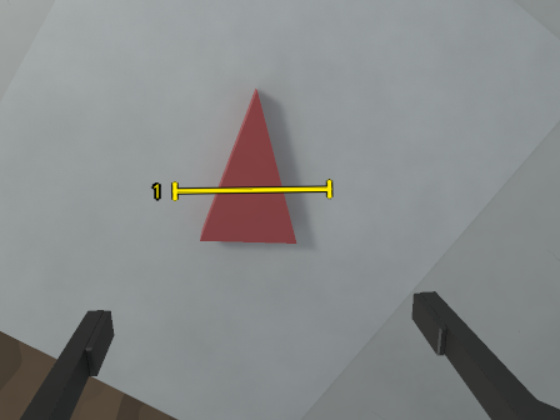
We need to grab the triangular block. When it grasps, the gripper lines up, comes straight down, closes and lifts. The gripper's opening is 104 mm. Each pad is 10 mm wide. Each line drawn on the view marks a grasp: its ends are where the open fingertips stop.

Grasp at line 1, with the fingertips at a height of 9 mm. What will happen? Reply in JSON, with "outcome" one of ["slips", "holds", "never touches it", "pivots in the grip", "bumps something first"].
{"outcome": "holds"}
